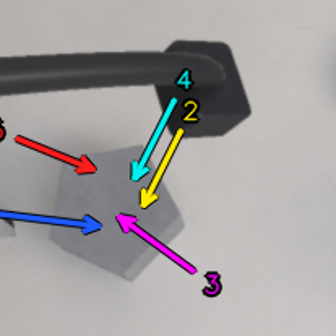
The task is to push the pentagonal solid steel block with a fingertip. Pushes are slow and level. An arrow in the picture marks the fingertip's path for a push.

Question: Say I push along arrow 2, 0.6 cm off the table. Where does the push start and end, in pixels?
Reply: From [180, 131] to [143, 205]

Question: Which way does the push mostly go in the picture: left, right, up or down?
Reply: down

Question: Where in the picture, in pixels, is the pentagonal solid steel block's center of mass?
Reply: [116, 212]

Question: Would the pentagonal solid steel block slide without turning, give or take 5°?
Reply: No
